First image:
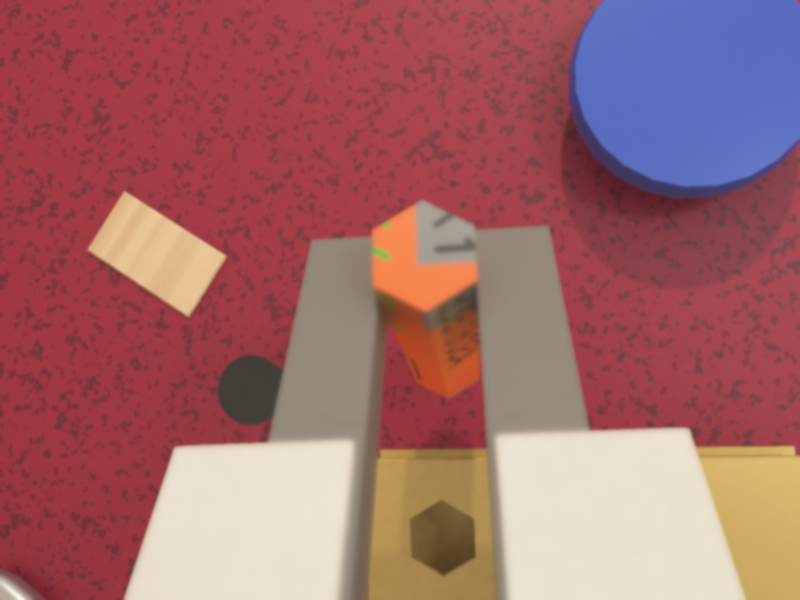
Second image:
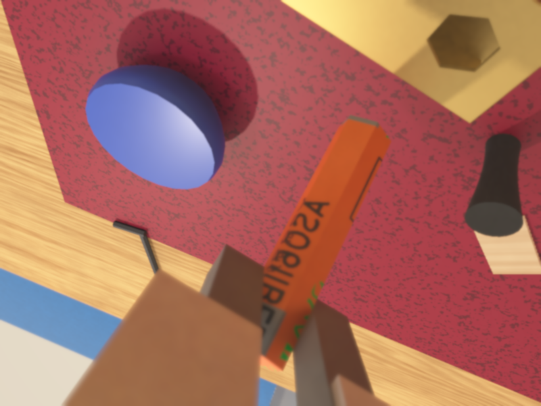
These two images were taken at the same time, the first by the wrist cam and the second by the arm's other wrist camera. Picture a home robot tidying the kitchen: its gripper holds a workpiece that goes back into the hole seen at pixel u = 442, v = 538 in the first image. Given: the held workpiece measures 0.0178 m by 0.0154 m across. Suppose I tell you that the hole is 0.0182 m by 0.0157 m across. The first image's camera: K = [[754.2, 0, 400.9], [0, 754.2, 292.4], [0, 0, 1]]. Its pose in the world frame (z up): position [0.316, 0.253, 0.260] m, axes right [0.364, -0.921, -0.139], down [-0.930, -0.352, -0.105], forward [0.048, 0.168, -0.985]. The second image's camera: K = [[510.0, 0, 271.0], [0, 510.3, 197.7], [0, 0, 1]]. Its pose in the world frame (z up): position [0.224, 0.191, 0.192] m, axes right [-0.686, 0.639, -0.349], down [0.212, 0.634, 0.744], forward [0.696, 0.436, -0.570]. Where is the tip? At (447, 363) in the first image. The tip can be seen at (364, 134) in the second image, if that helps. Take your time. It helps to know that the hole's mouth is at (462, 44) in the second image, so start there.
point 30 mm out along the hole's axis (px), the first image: (429, 569)
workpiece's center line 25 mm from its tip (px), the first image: (441, 338)
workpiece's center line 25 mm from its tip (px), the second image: (333, 196)
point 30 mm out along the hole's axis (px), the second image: (444, 122)
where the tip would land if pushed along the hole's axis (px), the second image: (366, 130)
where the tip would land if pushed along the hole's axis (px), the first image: (447, 363)

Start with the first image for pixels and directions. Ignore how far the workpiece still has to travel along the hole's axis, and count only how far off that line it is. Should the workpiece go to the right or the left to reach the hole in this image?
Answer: The left

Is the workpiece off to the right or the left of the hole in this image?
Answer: The right

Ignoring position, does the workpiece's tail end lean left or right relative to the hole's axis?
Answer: right

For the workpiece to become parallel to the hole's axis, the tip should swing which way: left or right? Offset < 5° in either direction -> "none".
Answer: none

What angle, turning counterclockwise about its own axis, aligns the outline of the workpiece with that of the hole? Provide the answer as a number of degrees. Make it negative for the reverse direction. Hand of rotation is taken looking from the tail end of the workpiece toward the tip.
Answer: -2

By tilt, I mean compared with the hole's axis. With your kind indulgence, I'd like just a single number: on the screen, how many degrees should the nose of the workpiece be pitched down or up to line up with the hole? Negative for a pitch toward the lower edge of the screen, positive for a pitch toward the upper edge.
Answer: +11°

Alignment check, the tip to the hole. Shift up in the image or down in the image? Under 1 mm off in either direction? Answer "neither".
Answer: down

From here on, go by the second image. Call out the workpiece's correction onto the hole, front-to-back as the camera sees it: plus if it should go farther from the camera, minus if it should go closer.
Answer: -38 mm

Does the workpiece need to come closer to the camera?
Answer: Yes.
